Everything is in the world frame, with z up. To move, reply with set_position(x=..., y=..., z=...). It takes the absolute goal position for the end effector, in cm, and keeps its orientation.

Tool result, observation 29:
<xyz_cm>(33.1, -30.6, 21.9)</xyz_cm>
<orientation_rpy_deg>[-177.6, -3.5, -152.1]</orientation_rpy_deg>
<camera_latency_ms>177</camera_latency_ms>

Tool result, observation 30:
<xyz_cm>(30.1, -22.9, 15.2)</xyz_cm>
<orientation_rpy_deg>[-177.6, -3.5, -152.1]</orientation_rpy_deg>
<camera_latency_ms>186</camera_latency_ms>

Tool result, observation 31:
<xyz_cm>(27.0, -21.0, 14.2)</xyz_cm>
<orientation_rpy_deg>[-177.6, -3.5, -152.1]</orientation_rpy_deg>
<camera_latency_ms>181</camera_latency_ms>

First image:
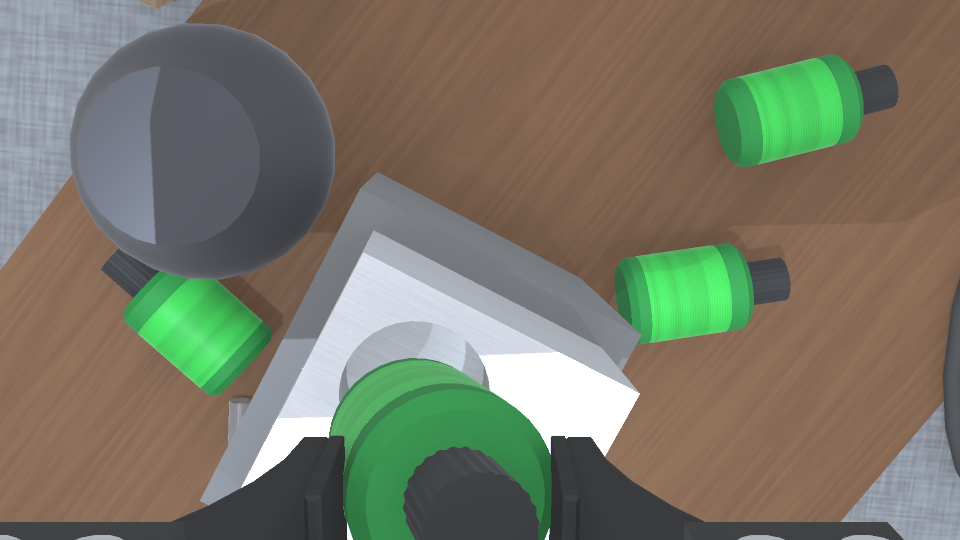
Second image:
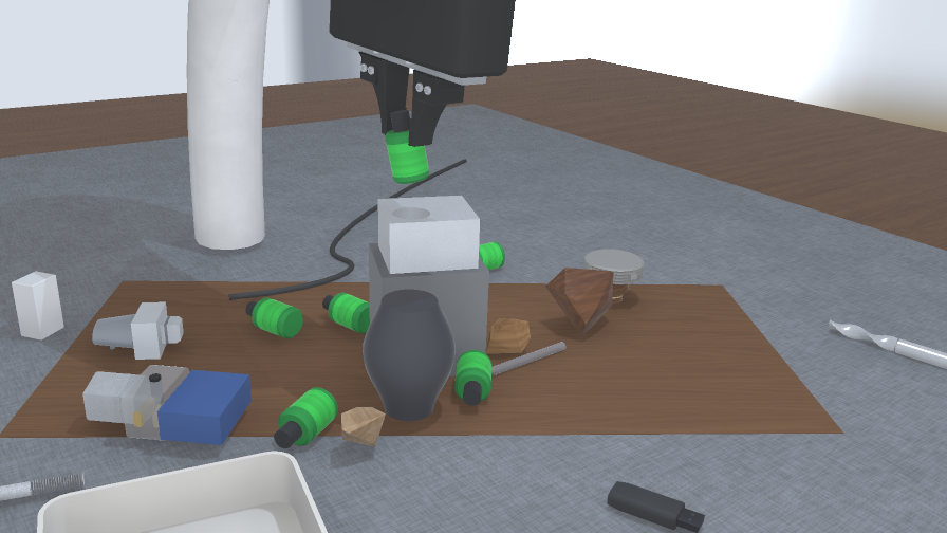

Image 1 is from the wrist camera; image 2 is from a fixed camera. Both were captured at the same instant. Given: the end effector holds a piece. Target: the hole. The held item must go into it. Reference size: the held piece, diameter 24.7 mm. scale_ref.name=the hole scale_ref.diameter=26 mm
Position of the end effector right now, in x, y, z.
(27.0, -21.0, 14.2)
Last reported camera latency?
181 ms
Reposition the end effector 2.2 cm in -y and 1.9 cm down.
set_position(x=27.0, y=-23.2, z=12.3)
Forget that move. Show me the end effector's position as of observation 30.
(30.1, -22.9, 15.2)
